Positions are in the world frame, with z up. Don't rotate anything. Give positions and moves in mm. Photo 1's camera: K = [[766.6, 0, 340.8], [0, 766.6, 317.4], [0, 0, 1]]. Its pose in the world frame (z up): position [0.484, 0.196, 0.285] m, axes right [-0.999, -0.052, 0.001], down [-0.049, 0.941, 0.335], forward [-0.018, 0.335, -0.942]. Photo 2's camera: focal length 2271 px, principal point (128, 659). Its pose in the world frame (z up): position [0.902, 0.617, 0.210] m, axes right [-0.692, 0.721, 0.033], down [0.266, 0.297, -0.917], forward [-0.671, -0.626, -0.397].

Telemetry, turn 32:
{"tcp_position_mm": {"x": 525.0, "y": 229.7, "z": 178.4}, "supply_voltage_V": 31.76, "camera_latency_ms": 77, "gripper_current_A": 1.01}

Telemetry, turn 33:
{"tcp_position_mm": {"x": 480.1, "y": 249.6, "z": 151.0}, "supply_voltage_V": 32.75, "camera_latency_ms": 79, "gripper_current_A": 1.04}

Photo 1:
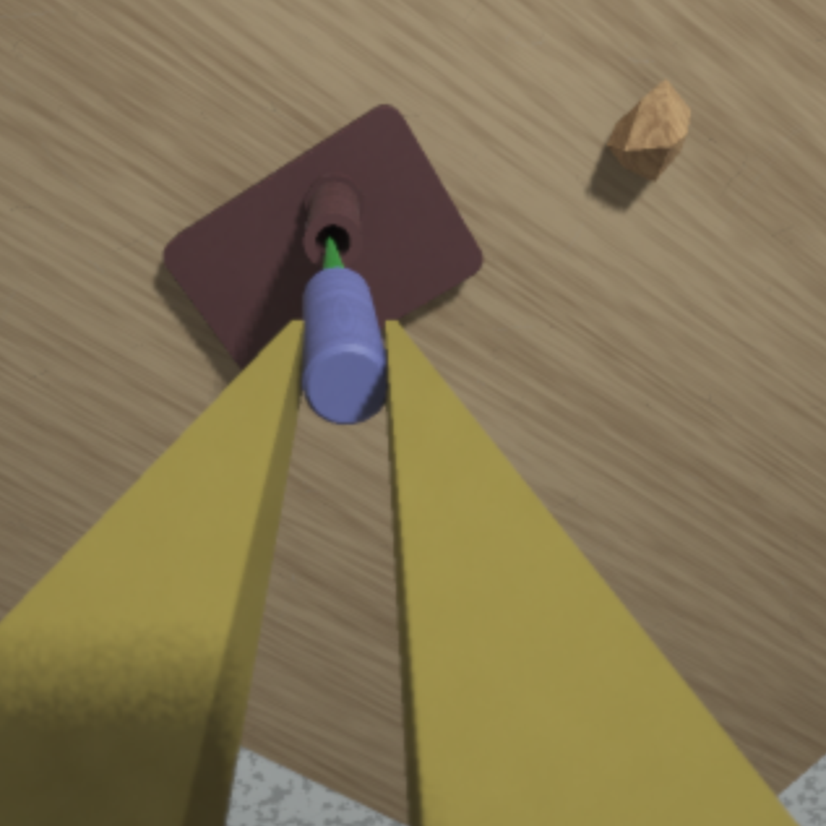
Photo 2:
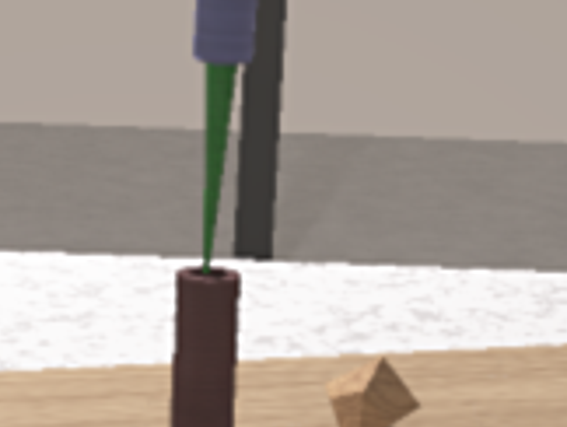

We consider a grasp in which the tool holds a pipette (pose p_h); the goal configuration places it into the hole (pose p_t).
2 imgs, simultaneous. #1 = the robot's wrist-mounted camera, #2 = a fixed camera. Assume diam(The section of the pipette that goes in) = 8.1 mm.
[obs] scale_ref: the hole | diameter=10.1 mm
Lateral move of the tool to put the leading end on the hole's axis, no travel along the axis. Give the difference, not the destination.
{"x": -0.8, "y": 0.1, "z": 0.0}

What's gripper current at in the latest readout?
1.04 A

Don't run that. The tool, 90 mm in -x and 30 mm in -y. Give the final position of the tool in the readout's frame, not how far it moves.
{"x": 390.1, "y": 219.6, "z": 151.0}
